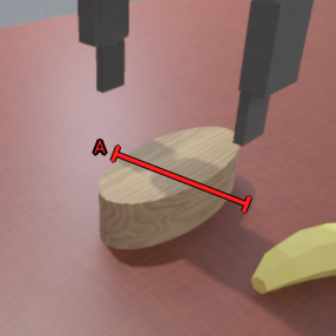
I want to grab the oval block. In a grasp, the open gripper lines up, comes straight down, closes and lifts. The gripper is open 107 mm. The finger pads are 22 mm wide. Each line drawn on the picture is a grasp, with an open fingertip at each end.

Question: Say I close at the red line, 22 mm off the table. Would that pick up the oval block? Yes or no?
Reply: Yes
